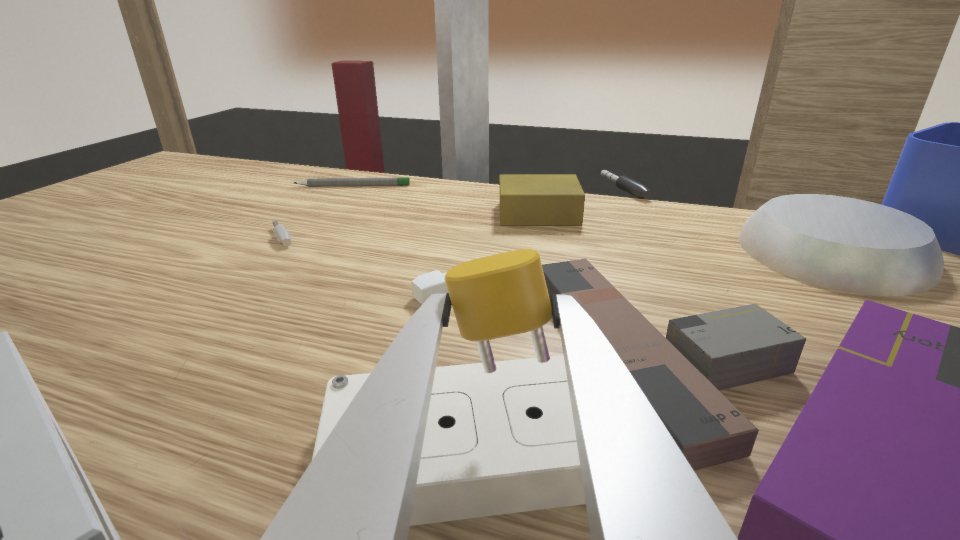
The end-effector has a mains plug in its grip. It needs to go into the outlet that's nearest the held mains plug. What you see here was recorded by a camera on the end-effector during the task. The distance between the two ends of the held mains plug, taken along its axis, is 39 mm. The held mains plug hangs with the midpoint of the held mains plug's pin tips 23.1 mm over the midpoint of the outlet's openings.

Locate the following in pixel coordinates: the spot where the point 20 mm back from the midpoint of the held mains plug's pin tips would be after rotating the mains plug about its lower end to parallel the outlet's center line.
[518, 318]
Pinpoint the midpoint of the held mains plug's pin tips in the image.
[517, 366]
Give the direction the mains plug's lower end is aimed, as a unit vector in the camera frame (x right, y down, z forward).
[0.25, 0.93, 0.26]
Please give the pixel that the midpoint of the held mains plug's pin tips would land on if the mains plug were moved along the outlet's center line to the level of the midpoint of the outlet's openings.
[516, 415]
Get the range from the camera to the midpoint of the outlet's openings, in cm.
20.0 cm
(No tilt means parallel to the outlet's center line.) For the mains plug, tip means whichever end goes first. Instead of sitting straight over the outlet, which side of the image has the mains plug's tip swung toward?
Right
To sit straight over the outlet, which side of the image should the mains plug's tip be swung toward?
Left
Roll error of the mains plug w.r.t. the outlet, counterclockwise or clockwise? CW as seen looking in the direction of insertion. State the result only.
Clockwise
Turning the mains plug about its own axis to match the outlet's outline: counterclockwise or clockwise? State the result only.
Counterclockwise
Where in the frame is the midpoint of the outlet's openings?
[558, 410]
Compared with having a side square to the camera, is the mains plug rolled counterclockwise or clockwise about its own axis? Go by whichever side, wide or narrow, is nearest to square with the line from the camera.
Clockwise
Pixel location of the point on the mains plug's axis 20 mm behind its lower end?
[504, 314]
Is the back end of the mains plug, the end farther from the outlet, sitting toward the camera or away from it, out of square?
Away from it
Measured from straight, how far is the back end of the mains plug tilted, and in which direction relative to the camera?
10.4°, away from the camera
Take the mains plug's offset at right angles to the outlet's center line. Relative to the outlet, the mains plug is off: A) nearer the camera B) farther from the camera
A
